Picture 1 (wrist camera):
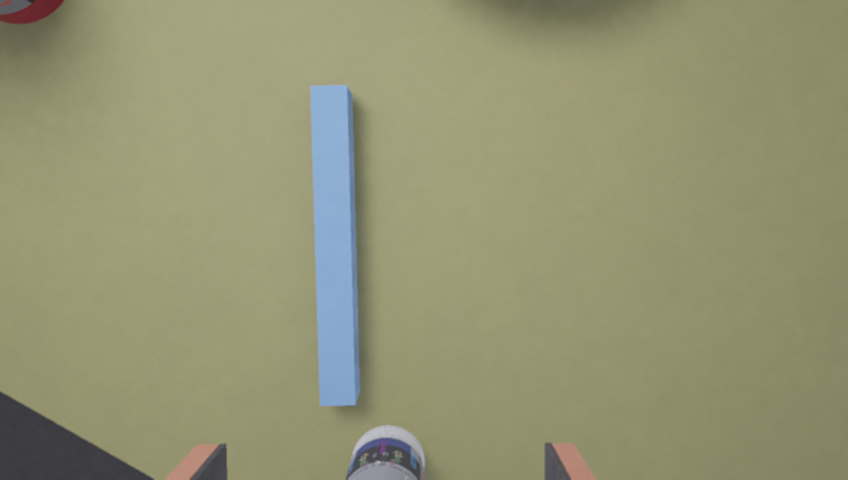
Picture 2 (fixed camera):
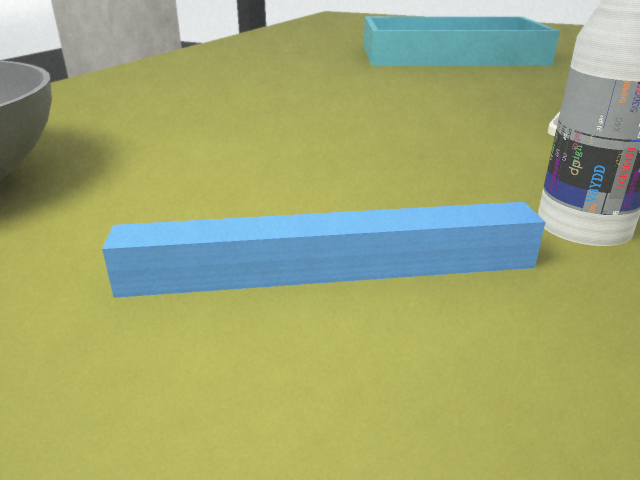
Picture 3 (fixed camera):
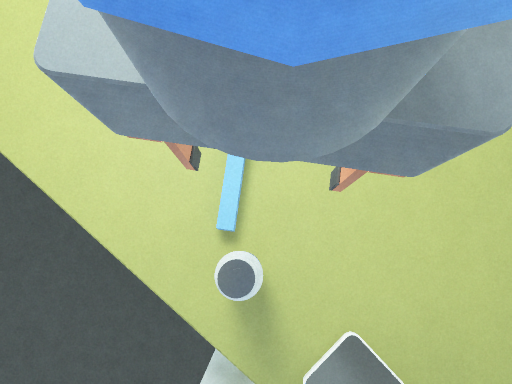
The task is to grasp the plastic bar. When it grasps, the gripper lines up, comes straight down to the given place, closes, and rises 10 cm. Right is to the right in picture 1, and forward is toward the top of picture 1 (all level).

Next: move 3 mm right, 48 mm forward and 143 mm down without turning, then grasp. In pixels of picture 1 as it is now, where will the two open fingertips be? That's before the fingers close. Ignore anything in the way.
(328, 248) and (491, 248)

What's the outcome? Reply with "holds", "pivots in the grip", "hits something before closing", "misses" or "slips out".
hits something before closing

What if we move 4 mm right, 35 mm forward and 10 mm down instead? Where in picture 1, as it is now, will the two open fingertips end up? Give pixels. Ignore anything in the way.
(250, 329) and (550, 328)

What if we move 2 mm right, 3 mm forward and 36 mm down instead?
(270, 404) and (525, 403)

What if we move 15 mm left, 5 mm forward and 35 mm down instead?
(218, 401) and (475, 401)

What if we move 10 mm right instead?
(264, 464) and (581, 463)

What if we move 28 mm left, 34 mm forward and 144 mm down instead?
(269, 274) and (432, 274)

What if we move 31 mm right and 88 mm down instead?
(370, 368) and (569, 368)
